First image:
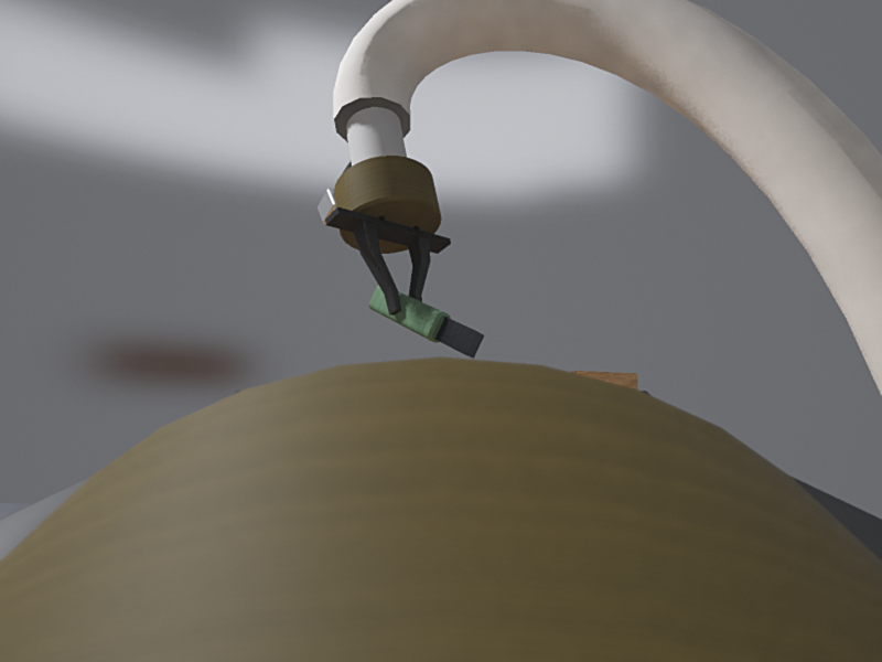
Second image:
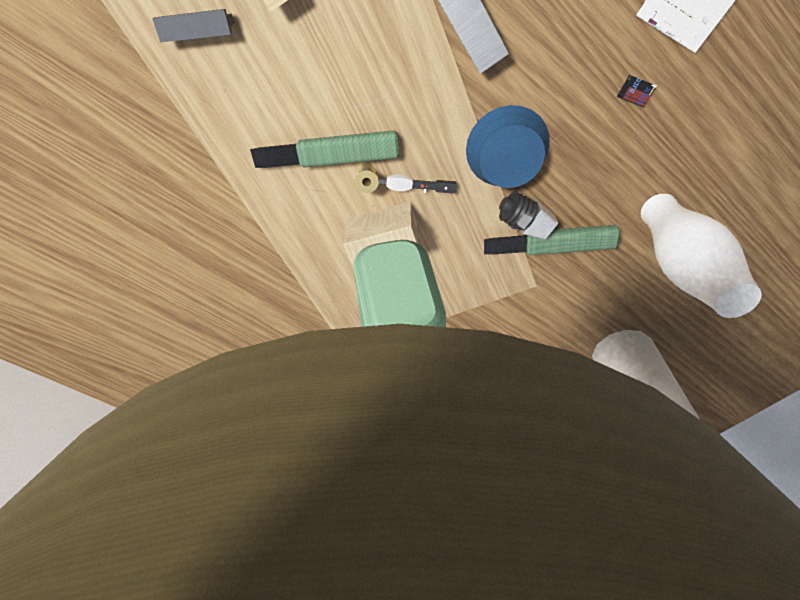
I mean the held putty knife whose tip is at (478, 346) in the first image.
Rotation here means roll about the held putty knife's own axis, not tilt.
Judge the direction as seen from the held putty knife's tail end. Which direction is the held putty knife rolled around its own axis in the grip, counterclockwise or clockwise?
Counterclockwise
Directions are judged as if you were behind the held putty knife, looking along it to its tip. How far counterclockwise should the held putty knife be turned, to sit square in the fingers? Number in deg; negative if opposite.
-12
